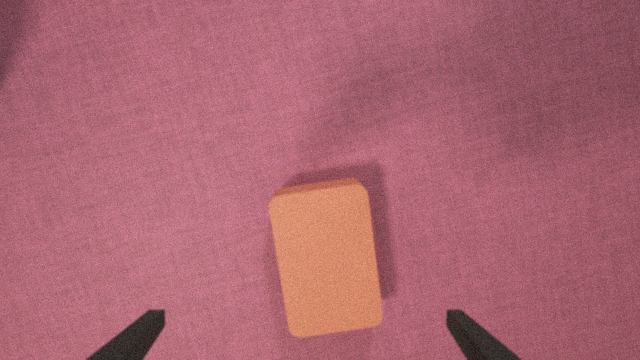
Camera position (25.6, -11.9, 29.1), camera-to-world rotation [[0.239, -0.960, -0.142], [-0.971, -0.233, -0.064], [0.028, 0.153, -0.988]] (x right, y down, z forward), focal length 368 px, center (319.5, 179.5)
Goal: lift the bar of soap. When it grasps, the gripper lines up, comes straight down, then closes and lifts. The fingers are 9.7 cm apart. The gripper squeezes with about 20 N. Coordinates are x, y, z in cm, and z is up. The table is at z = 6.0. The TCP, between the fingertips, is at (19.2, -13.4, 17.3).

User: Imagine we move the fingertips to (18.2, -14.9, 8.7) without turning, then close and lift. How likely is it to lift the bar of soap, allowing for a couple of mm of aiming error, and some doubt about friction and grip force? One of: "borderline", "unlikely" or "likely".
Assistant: borderline
